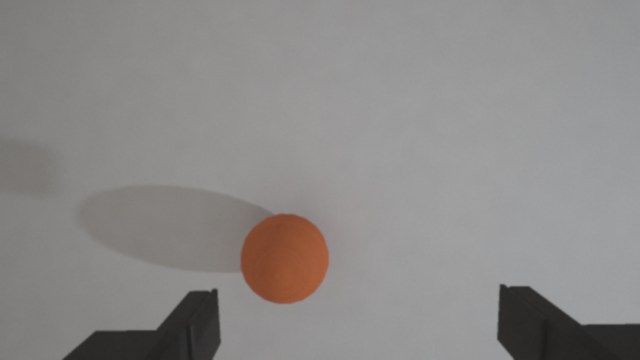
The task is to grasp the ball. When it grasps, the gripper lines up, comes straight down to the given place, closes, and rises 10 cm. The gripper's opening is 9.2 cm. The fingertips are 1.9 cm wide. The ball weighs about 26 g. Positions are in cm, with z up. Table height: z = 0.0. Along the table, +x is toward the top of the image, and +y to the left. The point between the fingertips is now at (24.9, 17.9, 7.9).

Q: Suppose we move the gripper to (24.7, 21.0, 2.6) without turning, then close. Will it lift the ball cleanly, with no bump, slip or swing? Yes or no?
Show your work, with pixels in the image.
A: Open fingertips: (189, 261) and (377, 258)
Their height above the table: 2.6 cm
Way in: clear.
The fingers overlap it by 1.8 cm from their tips.
Width at the pads: 4.2 cm
Once gripped, the pads press on it about 10° from head-on.
Weight: about 26 g
Center of mass: (285, 257), 0.1 cm horizontally from the middle of where it's gripped
The pads can hold that.
Answer: Yes

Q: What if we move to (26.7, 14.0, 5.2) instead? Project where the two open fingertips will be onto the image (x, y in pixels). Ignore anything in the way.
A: (333, 238) and (563, 234)

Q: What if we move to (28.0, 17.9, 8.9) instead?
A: (205, 234) and (521, 229)
